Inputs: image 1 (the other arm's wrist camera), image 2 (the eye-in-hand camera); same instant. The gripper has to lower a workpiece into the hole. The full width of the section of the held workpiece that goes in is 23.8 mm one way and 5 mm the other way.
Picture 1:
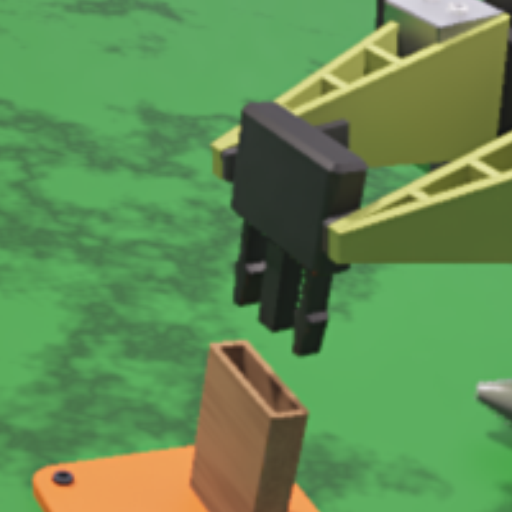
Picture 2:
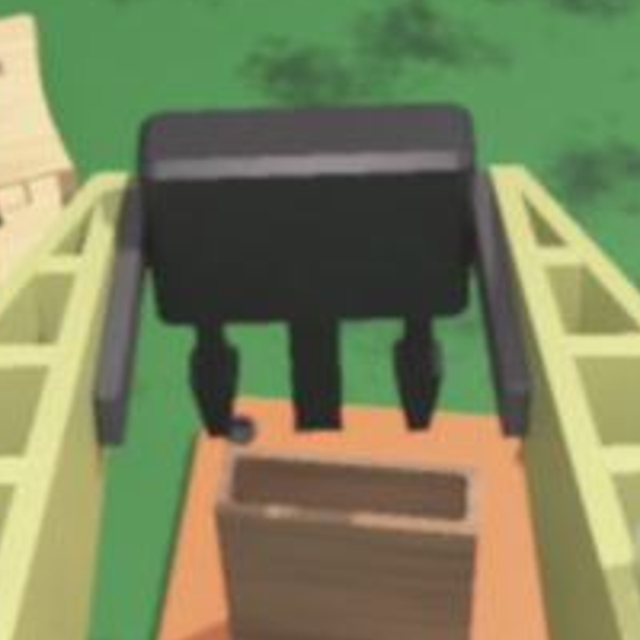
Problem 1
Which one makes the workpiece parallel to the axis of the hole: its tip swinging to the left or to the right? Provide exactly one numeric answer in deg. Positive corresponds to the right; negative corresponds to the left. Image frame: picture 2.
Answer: 0.2

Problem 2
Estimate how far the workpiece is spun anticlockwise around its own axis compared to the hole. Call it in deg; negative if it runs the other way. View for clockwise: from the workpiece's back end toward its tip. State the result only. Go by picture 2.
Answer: 7.5

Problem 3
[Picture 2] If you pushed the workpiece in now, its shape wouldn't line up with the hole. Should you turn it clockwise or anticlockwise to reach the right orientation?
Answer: Turn it clockwise.

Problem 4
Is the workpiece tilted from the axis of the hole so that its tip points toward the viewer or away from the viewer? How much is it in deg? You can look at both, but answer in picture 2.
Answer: Toward, 2.2 degrees

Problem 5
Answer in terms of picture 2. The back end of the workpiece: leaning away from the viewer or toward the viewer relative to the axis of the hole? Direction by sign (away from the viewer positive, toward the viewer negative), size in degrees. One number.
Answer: 2.2

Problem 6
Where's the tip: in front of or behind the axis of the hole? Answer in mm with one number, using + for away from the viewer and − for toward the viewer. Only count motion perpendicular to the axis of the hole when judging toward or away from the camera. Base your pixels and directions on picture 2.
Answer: 0.3
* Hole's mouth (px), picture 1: [258, 377]
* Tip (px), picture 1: [275, 326]
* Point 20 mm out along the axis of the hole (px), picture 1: [275, 282]
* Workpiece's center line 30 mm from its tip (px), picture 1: [298, 171]
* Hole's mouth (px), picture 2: [347, 487]
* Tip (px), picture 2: [318, 413]
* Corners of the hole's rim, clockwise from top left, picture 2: [234, 454], [468, 473], [466, 522], [225, 501]
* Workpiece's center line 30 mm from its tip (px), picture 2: [308, 191]
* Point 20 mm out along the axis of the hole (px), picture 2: [344, 367]
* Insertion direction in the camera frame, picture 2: [0.03, 0.78, 0.62]
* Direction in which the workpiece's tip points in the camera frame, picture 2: [0.03, 0.81, 0.59]
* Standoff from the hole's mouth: 12.4 mm
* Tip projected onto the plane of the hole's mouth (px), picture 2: [321, 486]
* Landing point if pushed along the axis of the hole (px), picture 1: [265, 384]
